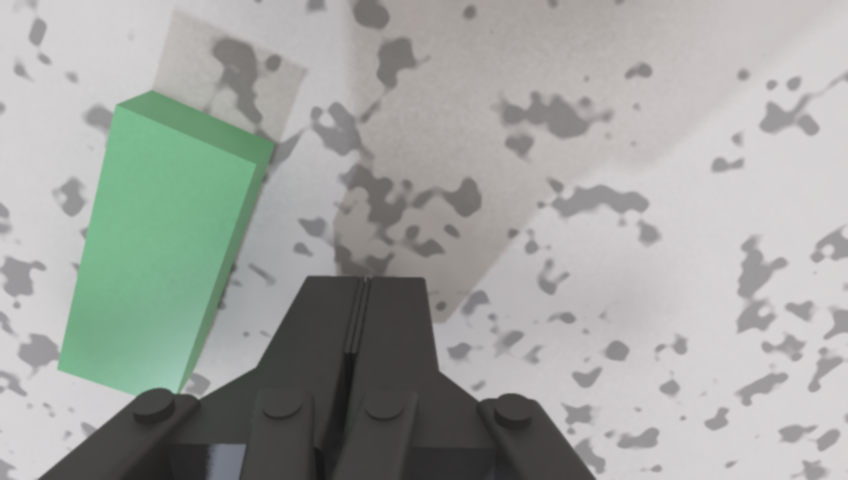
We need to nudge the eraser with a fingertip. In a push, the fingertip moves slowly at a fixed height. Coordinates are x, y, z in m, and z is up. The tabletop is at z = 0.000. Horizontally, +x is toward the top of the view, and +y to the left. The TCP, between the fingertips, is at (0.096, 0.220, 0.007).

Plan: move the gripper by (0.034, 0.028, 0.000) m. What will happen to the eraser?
It slides, and turns counterclockwise by about 40° (seen from above).
